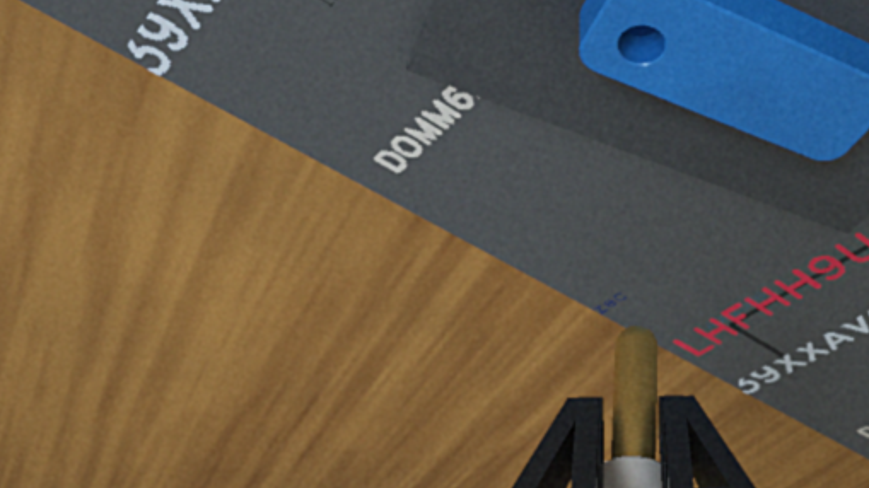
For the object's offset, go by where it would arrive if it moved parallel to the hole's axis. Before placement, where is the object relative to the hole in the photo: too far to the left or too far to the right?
It's too far to the left.
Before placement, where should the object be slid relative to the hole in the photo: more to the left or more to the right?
It should be slid more to the right.
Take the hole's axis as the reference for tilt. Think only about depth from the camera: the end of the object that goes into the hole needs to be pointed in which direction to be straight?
Away from the camera
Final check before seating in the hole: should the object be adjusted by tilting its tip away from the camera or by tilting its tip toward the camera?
It should be adjusted by tilting its tip 6° away from the camera.
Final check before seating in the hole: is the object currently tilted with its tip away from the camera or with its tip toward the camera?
It is tilted with its tip 6° toward the camera.
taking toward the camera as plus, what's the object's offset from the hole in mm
-5.1 mm
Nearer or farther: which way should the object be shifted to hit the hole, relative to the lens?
Nearer
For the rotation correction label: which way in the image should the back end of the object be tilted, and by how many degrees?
Right, 3°
